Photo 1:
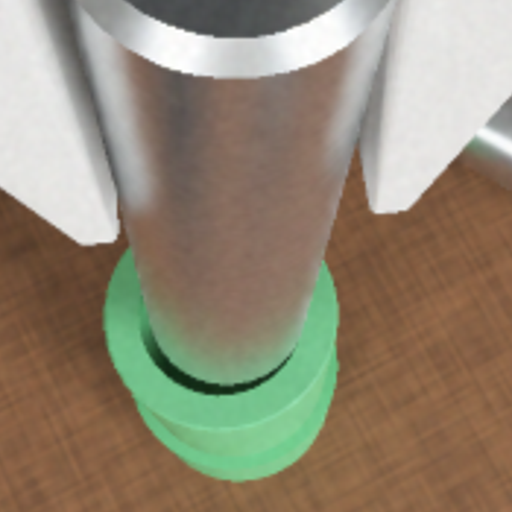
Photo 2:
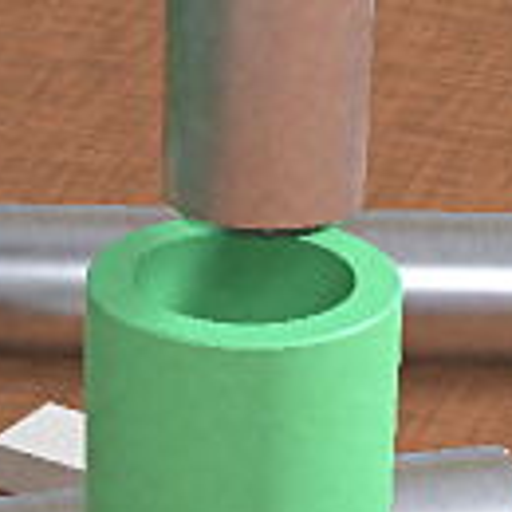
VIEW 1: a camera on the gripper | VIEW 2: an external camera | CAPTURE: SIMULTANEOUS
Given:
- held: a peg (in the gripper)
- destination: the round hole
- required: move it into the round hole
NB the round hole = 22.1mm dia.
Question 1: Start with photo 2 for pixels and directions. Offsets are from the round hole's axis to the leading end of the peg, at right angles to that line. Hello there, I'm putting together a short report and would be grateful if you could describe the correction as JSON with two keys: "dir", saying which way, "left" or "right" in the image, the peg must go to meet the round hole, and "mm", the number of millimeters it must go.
{"dir": "left", "mm": 1.5}

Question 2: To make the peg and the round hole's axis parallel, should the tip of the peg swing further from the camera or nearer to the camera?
Further
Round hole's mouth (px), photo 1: (221,312)
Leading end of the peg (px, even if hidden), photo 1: (227,309)
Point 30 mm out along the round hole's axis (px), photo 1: (207,258)
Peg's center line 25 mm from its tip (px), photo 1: (228,252)
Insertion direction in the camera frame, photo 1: [-0.02, 0.26, 0.96]
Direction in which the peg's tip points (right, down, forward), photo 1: [-0.06, 0.31, 0.95]
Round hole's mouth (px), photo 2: (244,277)
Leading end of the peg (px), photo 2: (262,209)
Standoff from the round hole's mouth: 6.9 mm
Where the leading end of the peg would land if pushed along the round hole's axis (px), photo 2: (259,276)
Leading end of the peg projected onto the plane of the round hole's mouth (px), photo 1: (229,319)

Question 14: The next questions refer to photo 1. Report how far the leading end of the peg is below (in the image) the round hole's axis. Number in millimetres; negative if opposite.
0.9

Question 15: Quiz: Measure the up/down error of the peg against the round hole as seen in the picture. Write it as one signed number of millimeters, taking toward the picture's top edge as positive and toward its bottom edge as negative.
-0.9 mm
